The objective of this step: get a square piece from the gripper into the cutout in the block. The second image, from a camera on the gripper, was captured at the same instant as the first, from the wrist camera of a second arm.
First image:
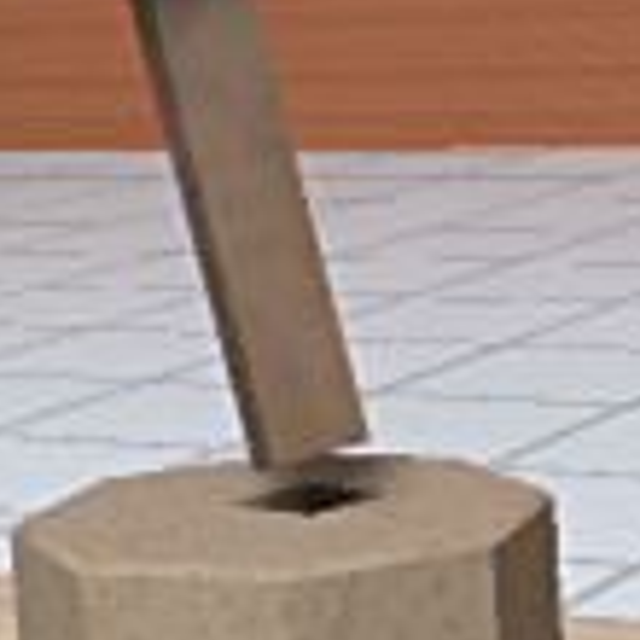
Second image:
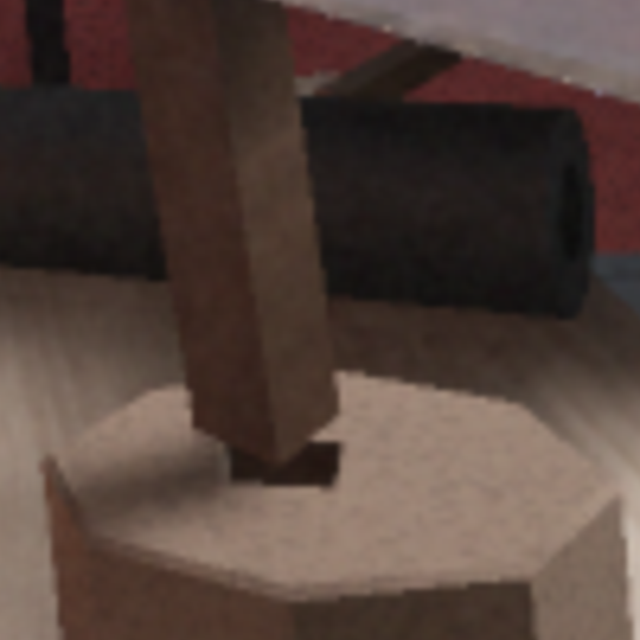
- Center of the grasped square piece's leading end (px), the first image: [312, 458]
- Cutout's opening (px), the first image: [309, 499]
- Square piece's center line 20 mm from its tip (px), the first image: [239, 186]
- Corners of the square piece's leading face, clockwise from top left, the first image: [253, 473], [347, 449], [372, 442], [275, 468]
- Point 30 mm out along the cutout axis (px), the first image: [281, 76]
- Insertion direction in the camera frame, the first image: [0.07, 0.99, 0.14]
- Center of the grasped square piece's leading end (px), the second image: [267, 422]
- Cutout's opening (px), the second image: [279, 461]
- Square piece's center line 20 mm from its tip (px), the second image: [230, 180]
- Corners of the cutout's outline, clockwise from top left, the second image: [226, 436], [343, 442], [335, 488], [213, 482]
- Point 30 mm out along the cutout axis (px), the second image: [240, 46]
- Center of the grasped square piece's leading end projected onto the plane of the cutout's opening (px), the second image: [270, 461]
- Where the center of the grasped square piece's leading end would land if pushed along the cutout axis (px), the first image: [314, 497]

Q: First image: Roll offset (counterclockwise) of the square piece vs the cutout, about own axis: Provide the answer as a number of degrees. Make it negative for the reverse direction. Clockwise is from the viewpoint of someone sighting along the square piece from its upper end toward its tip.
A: -31

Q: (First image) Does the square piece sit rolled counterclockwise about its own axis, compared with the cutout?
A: No

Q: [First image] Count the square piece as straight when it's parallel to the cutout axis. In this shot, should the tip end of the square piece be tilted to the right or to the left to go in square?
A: It should be tilted to the left.

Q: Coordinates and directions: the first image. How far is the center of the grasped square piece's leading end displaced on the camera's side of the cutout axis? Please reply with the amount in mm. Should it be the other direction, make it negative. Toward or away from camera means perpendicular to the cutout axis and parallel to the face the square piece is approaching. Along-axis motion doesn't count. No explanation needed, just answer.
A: -0.4

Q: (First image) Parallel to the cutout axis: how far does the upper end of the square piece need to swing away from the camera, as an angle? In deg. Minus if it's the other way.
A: -12

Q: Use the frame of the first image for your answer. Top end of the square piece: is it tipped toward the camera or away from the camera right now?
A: away
